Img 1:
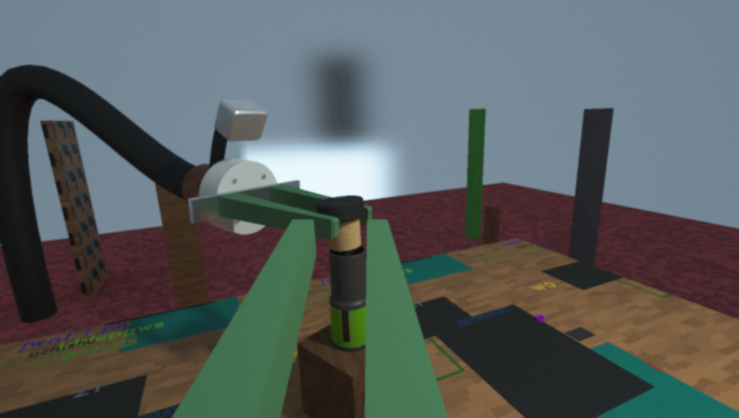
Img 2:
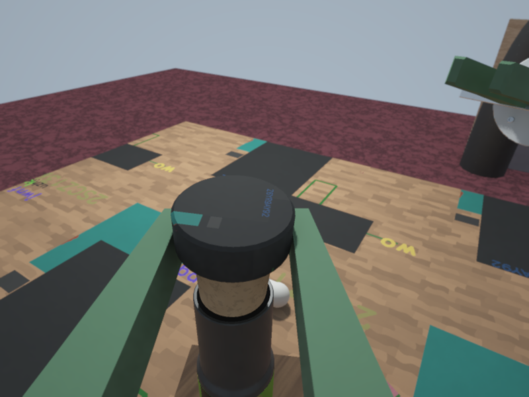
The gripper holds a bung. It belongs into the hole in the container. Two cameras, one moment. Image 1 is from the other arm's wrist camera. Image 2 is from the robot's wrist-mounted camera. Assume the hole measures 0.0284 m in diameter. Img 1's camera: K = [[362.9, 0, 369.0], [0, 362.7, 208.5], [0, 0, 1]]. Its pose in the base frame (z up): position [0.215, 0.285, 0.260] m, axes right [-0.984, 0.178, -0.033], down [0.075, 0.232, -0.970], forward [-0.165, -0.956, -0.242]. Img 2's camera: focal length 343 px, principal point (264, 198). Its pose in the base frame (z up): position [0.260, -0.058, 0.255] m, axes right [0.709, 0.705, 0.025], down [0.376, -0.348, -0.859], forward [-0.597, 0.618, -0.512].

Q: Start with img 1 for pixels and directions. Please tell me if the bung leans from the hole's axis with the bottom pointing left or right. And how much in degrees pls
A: right, 5°
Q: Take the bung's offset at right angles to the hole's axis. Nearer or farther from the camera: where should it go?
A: nearer
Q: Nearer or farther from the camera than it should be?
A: farther
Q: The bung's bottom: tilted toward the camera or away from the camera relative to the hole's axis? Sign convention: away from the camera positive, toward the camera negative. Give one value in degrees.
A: -1
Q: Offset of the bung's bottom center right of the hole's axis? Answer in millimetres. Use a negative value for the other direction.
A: -1
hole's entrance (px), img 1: (347, 249)
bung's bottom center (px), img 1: (345, 245)
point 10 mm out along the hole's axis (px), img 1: (346, 238)
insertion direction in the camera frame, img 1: [0.03, 0.97, 0.24]
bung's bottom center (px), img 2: (233, 288)
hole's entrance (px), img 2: (233, 291)
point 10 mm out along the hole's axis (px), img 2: (233, 272)
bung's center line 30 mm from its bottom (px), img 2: (233, 227)
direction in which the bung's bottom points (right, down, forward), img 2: [-0.06, 0.81, 0.58]
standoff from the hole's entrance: 3 mm
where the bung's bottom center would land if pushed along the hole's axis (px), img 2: (233, 294)
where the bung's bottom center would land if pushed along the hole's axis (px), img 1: (346, 249)
